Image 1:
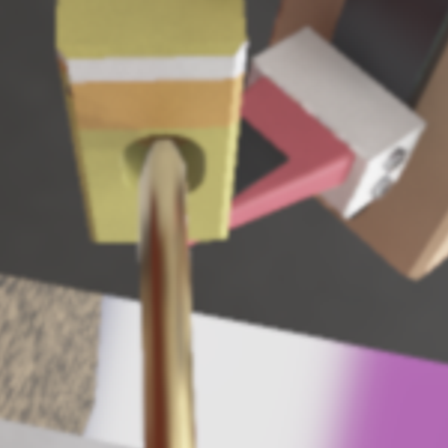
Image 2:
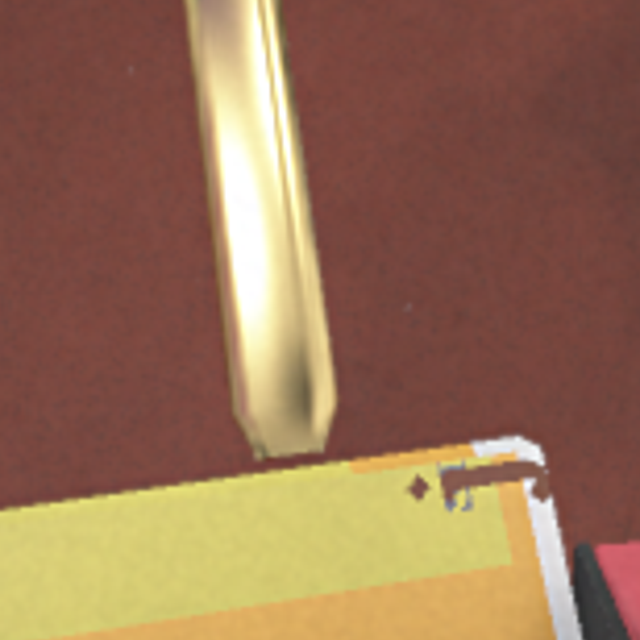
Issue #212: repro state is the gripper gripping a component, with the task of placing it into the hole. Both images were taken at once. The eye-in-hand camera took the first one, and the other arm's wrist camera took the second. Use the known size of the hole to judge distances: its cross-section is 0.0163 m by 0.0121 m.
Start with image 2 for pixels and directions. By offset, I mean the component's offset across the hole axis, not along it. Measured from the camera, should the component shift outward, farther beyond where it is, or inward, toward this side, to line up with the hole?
Inward
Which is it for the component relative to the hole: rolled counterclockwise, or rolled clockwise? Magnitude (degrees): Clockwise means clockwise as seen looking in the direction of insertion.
clockwise, 18 degrees
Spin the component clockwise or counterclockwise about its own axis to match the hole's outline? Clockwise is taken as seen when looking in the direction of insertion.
counterclockwise
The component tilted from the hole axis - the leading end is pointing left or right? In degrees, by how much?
left, 2 degrees
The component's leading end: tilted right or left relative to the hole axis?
left
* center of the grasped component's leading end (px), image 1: [160, 152]
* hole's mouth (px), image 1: [163, 168]
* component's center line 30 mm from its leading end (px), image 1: [166, 353]
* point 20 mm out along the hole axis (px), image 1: [167, 292]
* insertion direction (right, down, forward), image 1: [-0.04, -0.92, 0.39]
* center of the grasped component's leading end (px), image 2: [290, 456]
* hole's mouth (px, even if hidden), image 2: [216, 490]
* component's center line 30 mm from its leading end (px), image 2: [248, 124]
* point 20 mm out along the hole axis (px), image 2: [184, 257]
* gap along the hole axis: 1.9 mm
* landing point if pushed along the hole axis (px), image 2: [294, 479]
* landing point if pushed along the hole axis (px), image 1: [160, 140]
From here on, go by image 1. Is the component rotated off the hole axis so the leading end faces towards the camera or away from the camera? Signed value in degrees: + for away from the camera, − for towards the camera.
2
